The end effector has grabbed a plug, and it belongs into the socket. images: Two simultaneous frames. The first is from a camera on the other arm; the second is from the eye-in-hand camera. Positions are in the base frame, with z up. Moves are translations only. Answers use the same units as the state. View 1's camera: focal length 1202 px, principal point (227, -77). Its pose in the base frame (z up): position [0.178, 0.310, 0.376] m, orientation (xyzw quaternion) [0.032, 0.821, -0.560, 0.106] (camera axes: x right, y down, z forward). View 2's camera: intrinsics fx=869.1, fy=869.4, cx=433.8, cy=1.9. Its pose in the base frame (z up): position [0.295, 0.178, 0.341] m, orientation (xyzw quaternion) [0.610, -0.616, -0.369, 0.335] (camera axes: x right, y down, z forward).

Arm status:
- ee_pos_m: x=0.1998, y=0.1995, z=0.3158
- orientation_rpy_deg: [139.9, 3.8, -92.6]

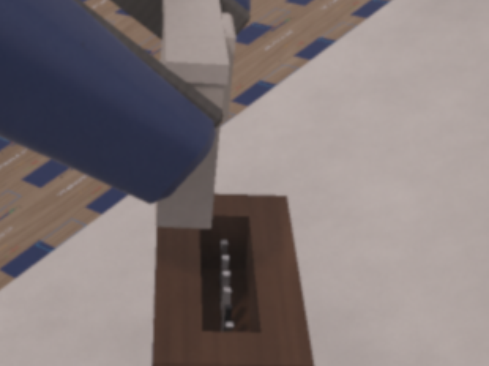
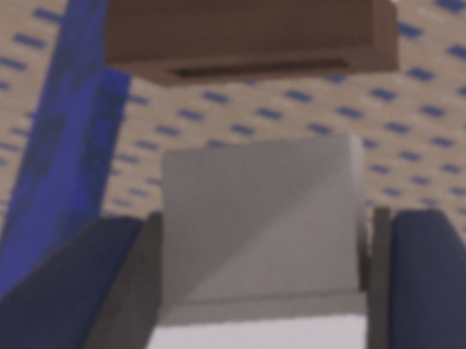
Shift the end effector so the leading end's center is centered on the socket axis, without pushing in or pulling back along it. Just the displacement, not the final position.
x=-0.0055, y=0.0019, z=-0.0013
